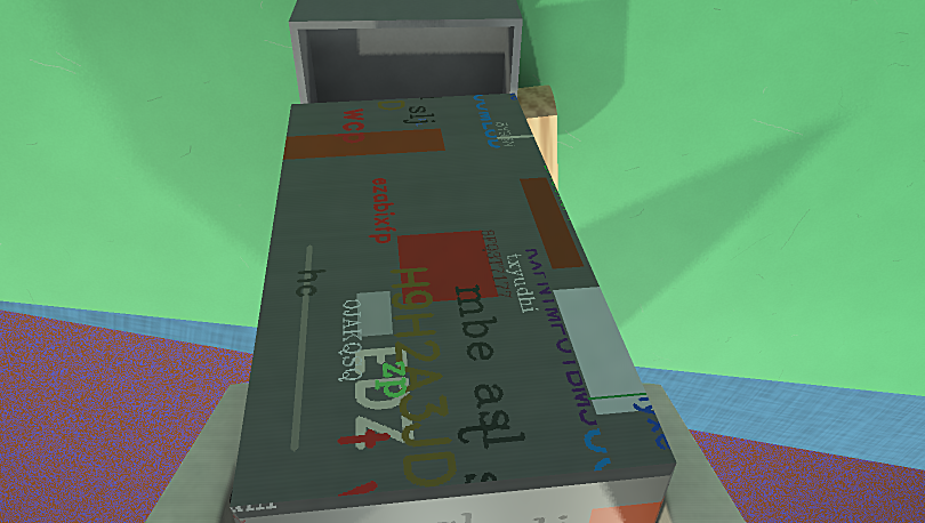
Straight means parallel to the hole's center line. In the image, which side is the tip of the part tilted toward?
Left

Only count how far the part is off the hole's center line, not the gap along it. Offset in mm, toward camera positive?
-6.9 mm
